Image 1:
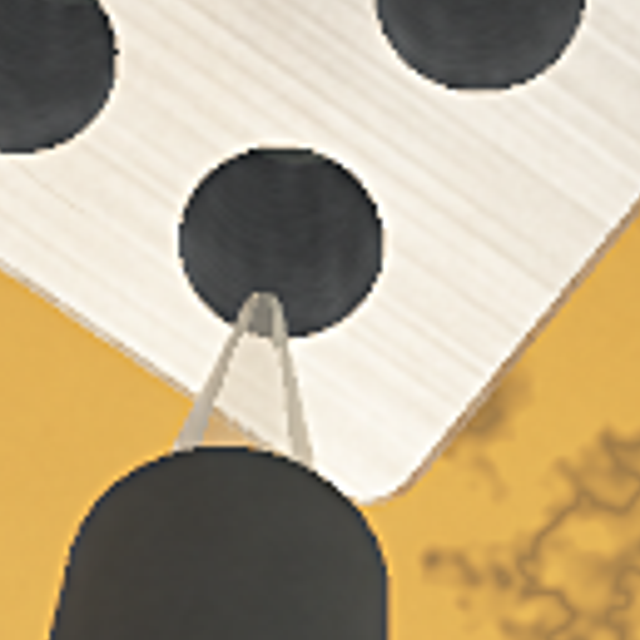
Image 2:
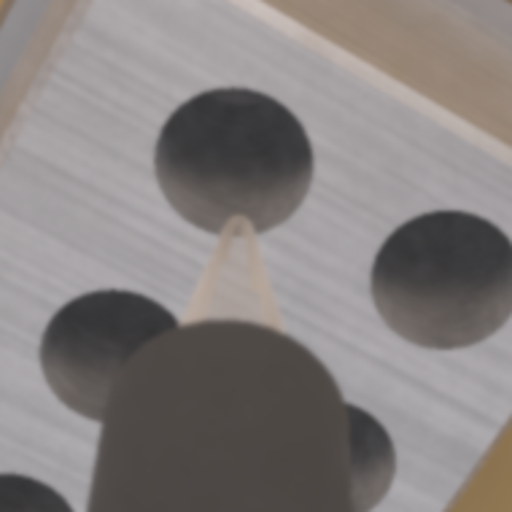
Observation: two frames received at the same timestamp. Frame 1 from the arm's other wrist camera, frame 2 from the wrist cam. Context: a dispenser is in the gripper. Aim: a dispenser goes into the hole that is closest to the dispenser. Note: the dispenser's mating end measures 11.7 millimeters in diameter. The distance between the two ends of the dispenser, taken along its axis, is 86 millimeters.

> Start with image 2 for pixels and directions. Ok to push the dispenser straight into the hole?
Yes. It's lined up and straight, so guide it straight in.
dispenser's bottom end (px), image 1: [262, 308]
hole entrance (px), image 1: [281, 243]
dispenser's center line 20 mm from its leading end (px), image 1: [245, 450]
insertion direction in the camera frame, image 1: [0.04, -0.25, 0.97]
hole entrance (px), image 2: [234, 163]
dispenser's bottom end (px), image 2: [238, 228]
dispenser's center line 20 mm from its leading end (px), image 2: [232, 329]
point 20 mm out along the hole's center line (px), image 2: [228, 253]
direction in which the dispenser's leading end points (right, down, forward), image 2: [-0.07, -0.50, 0.86]
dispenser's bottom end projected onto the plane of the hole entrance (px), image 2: [242, 170]
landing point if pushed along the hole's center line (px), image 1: [272, 233]
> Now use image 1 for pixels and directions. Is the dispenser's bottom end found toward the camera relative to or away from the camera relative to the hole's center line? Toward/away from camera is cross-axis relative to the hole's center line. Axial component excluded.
toward
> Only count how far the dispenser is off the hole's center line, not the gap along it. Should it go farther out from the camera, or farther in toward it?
Farther out from the camera, 0.7 mm.
